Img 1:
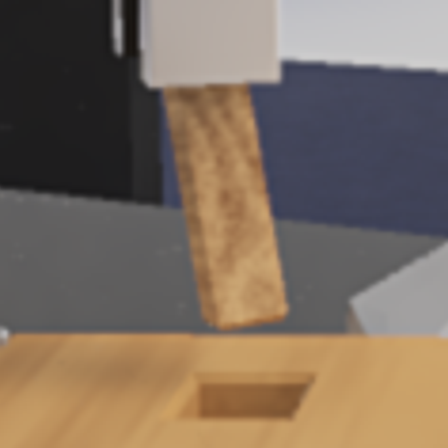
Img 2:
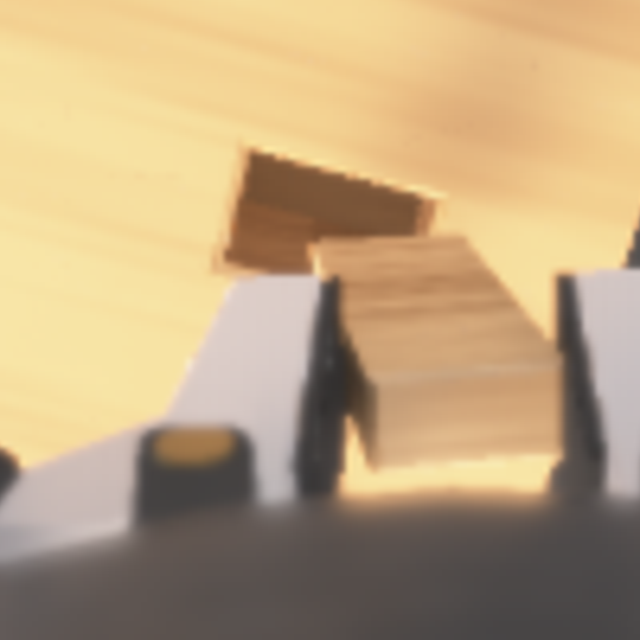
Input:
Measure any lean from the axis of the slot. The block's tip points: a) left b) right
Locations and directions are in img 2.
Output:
a
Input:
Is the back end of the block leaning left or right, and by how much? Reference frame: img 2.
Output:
Right, 8.4°
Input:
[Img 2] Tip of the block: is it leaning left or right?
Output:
Left.
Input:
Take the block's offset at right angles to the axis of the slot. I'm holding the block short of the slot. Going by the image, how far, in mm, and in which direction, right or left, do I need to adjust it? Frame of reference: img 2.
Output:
6.0 mm, left
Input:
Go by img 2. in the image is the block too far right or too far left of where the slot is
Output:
too far right
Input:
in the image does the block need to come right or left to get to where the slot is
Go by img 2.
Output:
left
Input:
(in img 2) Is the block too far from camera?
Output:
Yes
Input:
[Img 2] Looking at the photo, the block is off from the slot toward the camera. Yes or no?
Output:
No
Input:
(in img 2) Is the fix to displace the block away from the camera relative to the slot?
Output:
No
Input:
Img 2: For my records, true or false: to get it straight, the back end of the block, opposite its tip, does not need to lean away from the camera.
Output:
False
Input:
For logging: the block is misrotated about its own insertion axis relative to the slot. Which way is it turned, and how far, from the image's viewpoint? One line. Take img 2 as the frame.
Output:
counterclockwise 16.9 degrees
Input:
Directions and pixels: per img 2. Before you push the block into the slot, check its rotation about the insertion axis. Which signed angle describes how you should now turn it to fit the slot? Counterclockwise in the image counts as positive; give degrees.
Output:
-16.9°
